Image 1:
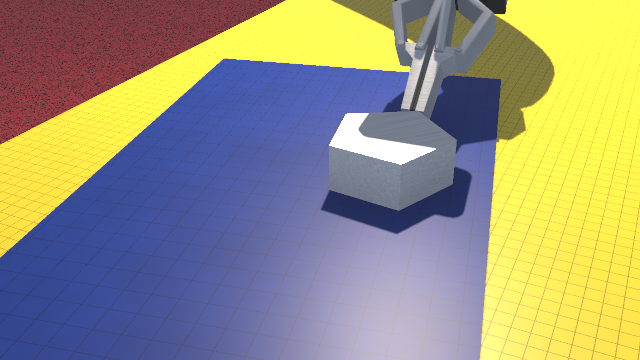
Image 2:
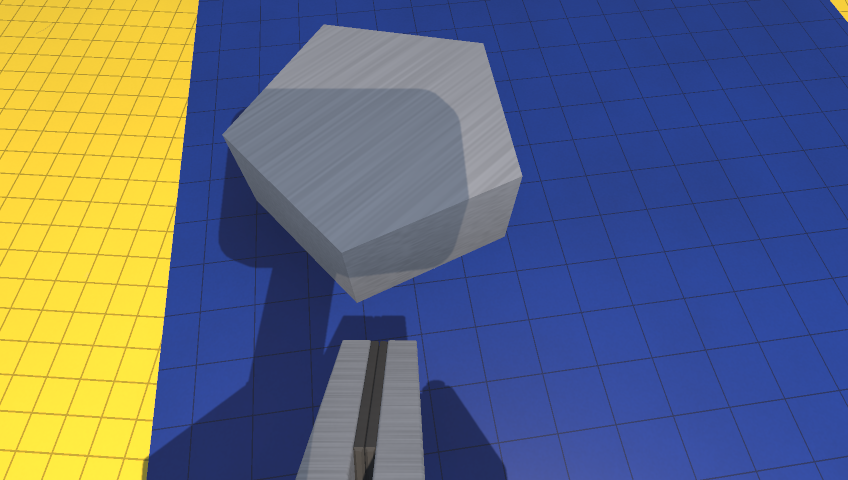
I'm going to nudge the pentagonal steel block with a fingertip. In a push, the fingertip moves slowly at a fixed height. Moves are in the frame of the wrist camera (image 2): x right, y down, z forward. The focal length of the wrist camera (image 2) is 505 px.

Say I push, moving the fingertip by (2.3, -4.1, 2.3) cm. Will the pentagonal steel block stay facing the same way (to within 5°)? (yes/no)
no

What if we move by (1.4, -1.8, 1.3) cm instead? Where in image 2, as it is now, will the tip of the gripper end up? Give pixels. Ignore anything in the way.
(439, 300)

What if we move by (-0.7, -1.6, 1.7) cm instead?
(361, 303)

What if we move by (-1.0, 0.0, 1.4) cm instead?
(347, 365)

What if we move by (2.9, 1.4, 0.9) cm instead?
(497, 424)

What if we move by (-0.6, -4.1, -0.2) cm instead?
(355, 208)

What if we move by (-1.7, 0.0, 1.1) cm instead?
(319, 368)
